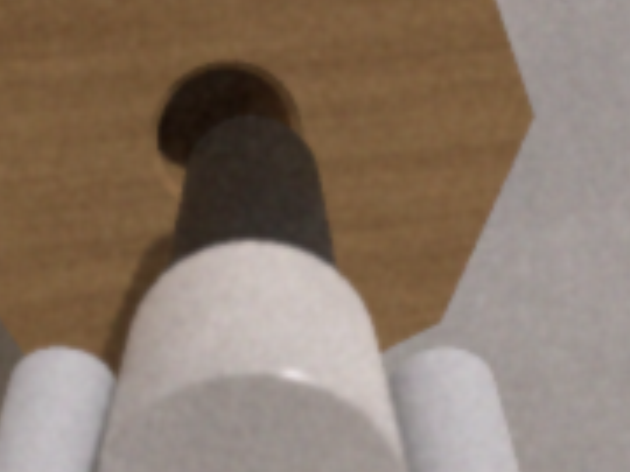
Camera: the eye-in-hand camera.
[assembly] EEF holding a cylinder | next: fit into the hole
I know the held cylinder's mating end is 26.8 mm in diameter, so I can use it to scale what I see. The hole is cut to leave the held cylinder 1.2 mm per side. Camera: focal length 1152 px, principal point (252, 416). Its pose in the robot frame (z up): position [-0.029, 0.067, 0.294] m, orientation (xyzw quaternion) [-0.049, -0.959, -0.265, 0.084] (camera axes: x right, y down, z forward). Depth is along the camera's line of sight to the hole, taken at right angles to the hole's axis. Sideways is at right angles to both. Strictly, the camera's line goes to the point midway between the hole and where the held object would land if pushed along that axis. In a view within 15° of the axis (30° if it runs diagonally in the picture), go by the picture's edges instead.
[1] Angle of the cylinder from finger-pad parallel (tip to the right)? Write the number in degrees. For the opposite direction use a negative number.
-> 0
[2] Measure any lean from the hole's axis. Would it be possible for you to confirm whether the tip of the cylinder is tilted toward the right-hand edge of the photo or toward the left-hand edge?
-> It is tilted toward the right-hand edge.
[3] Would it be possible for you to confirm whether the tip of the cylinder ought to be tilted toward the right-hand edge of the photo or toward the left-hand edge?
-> It ought to be tilted toward the left-hand edge.
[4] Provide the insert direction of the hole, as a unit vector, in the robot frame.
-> [0.00, 0.00, -1.00]
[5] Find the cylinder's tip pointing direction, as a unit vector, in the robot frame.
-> [-0.18, 0.06, -0.98]
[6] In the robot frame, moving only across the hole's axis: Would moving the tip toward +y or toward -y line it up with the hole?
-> -y
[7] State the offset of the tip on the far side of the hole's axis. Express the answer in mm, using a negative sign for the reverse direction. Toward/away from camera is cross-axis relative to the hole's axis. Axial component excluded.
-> 2.8
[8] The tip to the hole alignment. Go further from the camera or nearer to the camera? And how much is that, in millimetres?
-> nearer, 2.8 mm
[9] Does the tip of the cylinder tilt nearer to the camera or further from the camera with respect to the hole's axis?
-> further
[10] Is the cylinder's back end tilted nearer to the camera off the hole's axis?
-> yes
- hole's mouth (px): (226, 139)
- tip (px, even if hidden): (251, 181)
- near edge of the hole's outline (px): (192, 80)
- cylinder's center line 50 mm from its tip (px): (251, 268)
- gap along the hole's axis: 20.6 mm
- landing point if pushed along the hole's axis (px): (233, 149)
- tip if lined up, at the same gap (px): (244, 170)
